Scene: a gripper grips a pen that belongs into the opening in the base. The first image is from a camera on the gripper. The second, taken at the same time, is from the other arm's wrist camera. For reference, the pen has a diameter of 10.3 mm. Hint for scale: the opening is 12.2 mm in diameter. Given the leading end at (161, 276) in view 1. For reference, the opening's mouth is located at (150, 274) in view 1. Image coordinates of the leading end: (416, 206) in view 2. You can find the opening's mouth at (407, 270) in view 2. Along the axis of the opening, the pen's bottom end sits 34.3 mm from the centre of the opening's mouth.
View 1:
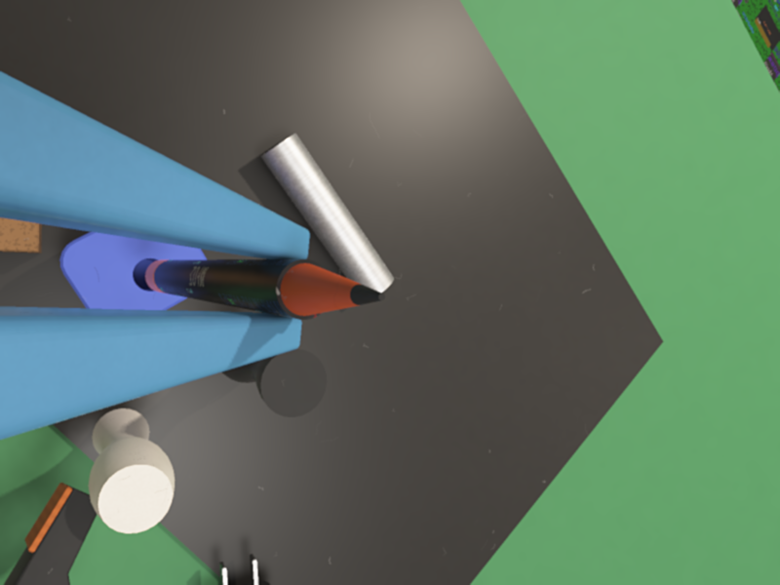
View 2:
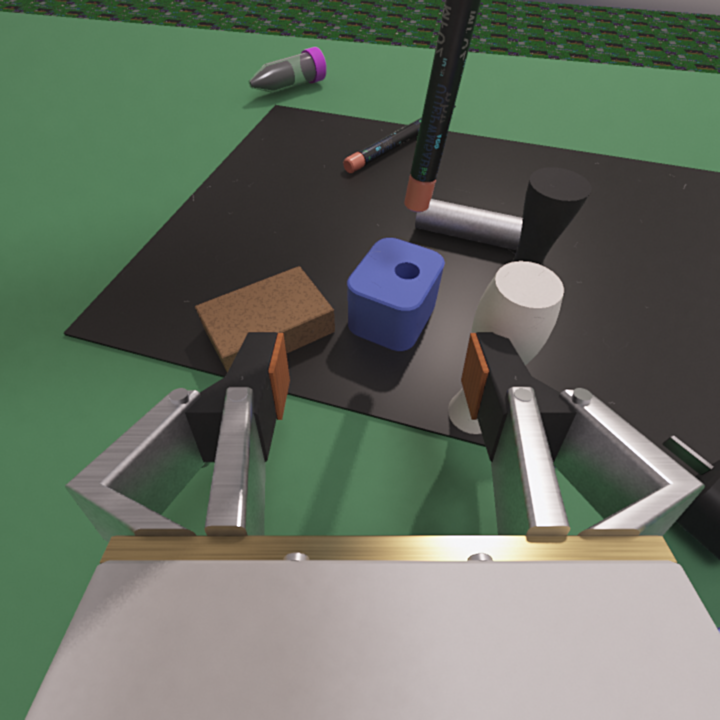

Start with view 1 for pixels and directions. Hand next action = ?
Swing the pen's tail end 6 degrees to the left, pivoting on its leading end. Then slide it straight in.
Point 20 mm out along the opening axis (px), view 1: (156, 275)
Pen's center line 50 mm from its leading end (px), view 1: (207, 280)
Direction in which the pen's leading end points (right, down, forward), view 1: [-0.54, -0.04, 0.84]
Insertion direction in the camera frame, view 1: [-0.45, -0.03, 0.89]
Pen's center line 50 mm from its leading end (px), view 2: (448, 64)
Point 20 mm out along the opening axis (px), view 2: (411, 235)
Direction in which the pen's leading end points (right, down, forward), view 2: [-0.11, 0.63, 0.77]
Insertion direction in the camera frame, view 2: [-0.01, 0.59, 0.80]
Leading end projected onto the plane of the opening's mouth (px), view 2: (407, 270)
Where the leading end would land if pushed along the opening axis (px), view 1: (151, 275)
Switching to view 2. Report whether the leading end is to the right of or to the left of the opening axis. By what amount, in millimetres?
0 mm
